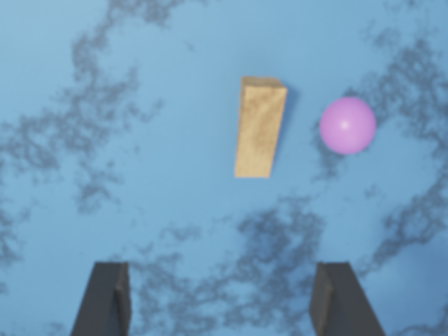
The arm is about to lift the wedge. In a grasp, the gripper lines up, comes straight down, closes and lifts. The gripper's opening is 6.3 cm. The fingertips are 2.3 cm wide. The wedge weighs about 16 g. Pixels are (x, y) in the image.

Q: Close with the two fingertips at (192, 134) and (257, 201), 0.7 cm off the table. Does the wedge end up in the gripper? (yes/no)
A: no
